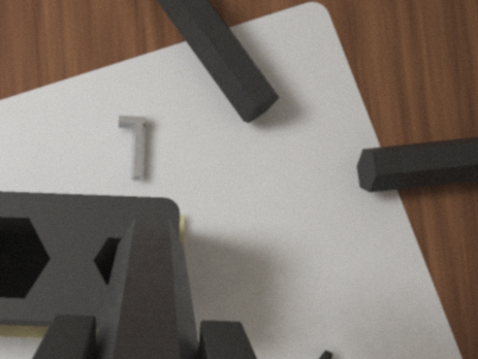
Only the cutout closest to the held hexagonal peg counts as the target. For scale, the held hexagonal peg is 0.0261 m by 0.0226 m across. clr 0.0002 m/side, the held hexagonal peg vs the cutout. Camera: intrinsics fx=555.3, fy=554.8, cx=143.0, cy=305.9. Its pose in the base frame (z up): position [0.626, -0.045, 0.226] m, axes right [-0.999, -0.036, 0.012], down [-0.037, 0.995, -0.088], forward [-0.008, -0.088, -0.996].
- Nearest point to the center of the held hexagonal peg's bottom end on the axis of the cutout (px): [117, 242]

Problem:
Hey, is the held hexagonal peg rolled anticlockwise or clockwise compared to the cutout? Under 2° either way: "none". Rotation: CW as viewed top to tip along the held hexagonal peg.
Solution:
none

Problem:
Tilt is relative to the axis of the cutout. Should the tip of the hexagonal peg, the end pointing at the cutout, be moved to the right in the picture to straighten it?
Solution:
No

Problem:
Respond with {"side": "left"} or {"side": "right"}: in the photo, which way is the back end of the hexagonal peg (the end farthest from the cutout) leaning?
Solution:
{"side": "left"}

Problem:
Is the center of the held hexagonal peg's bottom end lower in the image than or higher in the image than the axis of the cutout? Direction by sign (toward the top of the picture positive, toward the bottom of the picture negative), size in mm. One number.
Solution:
-1

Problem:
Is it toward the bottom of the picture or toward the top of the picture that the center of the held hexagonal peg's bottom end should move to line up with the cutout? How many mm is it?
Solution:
Up, 1 mm

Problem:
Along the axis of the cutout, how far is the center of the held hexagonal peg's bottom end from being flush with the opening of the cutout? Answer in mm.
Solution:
Can't tell exactly from nearly end-on: probably 33 to 61 mm. A side view would help.

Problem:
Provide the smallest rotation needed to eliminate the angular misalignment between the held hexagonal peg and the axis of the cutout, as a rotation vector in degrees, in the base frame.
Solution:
[27, -1, 0]
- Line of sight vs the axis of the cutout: 10°

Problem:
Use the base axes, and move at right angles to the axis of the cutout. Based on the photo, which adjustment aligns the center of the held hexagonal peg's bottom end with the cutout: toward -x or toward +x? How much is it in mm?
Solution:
+x, 13 mm
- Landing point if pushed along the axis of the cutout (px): [148, 264]
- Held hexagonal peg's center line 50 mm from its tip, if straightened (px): [155, 213]

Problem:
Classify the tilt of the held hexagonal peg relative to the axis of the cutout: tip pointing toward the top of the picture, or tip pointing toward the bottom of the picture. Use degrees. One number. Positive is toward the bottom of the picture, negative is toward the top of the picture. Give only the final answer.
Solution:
-27

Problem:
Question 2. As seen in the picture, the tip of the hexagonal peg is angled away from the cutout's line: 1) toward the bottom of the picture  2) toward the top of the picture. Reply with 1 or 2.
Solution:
2

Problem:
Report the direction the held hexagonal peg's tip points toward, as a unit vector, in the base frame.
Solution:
[-0.02, -0.46, -0.89]
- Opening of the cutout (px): [121, 261]
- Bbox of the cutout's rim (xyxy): [94, 237, 147, 285]

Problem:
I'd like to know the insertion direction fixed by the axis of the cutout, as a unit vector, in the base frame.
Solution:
[0.00, 0.00, -1.00]

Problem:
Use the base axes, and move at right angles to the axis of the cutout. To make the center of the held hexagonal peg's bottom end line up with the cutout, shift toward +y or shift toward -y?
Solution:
-y
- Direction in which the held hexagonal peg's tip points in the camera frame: [0.02, -0.38, 0.92]
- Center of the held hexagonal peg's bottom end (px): [150, 245]
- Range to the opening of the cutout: 26.6 cm
